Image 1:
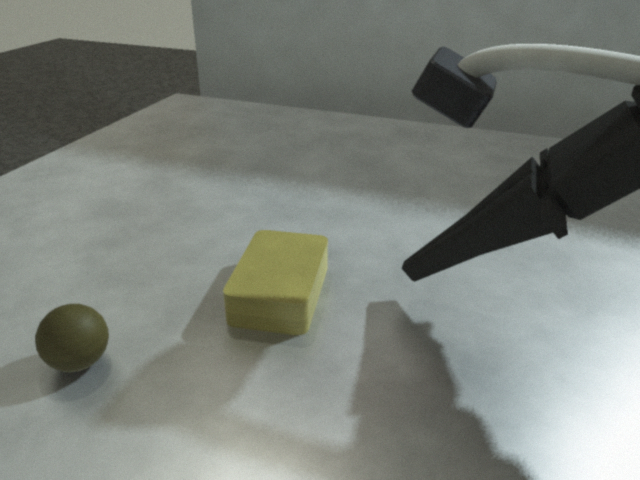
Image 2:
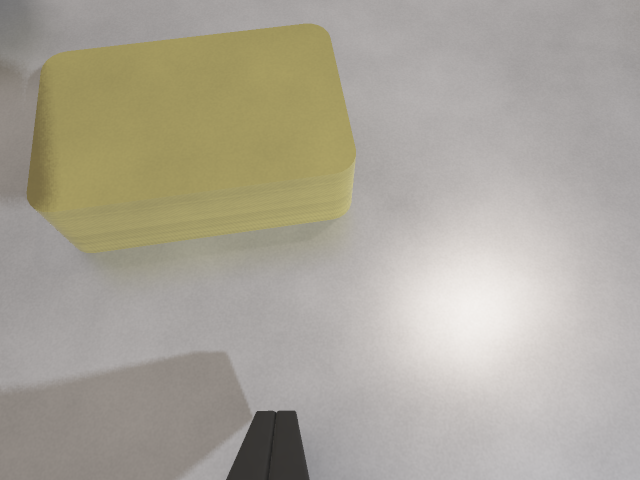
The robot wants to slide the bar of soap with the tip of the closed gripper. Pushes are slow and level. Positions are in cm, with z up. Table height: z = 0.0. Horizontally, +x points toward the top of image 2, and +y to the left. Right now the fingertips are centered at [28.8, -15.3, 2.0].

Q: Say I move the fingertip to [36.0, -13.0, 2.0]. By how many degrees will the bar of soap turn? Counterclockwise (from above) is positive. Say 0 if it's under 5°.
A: 0

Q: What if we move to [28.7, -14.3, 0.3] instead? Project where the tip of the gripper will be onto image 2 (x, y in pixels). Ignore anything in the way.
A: [246, 440]

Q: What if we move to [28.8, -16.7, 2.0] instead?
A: [340, 432]

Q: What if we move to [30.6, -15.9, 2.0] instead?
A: [308, 349]

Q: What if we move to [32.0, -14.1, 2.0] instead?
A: [237, 295]

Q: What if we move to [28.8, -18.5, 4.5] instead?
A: [449, 421]
